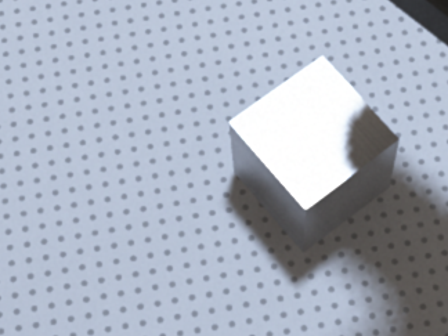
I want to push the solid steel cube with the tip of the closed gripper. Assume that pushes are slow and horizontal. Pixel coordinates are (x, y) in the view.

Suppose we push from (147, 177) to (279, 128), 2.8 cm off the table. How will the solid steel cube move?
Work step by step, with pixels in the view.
In the view, it goes mostly right.
The center of mass is at (312, 156).
The push's line passes above the center of mass.
Pushing right, above the center of mass, turns it clockwise.
Answer: It slides, and turns clockwise by about 25° (seen from above).
